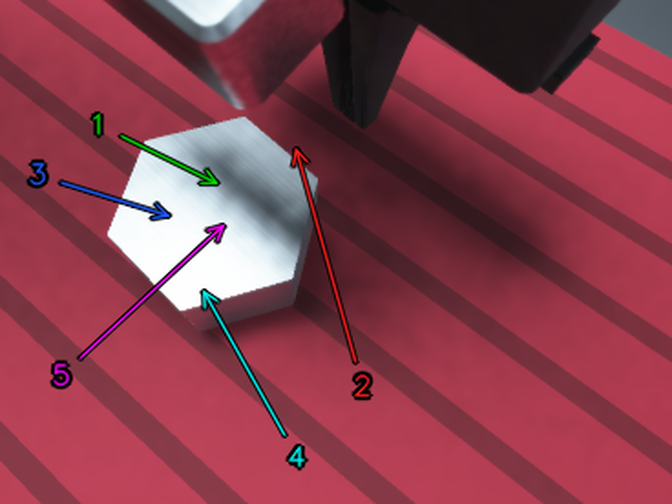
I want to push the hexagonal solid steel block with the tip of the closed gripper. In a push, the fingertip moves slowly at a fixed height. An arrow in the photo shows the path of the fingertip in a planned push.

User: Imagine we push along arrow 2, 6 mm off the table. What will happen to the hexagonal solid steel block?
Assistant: It slides, and turns counterclockwise by about 25° (seen from above).
